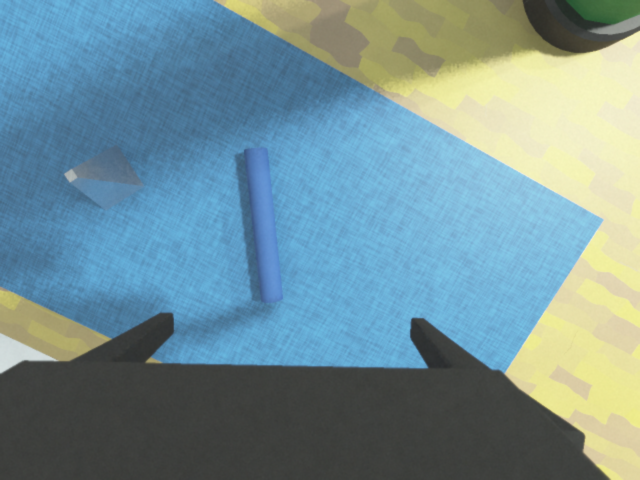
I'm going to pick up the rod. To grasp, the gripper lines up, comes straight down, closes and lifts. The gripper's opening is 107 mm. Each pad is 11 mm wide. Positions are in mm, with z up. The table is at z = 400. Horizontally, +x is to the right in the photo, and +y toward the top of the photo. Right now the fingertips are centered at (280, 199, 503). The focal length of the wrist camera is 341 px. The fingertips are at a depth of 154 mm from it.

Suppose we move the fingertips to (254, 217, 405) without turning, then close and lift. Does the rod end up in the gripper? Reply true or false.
true

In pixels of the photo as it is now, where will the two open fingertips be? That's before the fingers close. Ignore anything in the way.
(192, 247) and (339, 250)

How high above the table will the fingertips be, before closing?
5 mm

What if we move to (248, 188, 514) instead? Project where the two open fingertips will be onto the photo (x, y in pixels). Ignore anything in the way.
(87, 356) and (339, 361)

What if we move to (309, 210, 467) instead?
(252, 277) and (445, 281)

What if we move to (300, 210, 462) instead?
(237, 275) and (425, 280)
